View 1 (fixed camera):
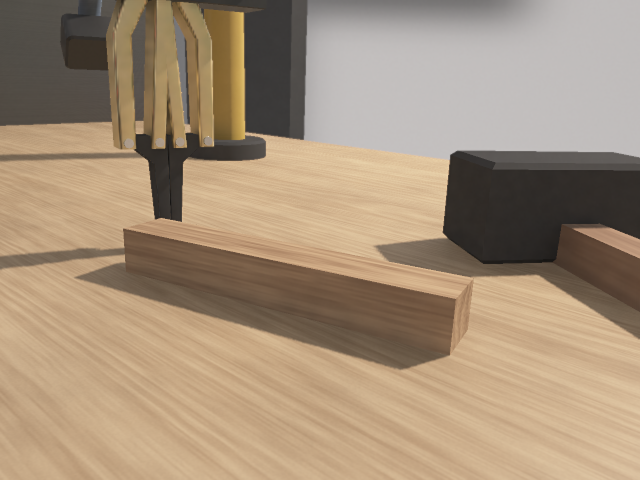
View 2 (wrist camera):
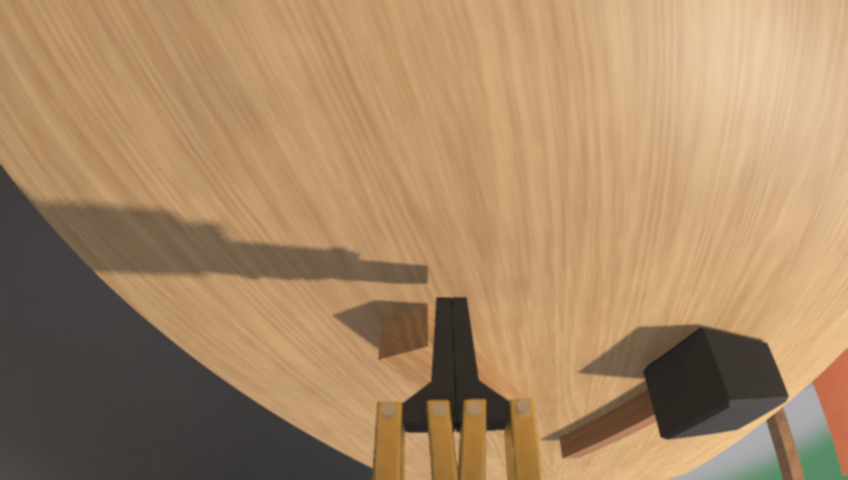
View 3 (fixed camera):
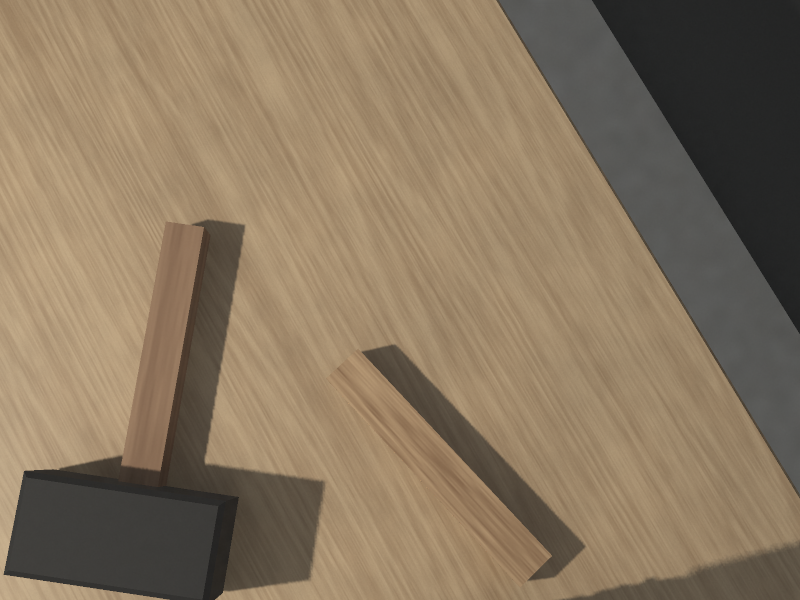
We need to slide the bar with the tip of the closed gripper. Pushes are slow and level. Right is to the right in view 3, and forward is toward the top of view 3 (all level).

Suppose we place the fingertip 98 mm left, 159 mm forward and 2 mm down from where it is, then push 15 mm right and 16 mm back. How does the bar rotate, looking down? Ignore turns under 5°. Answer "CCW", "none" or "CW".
none
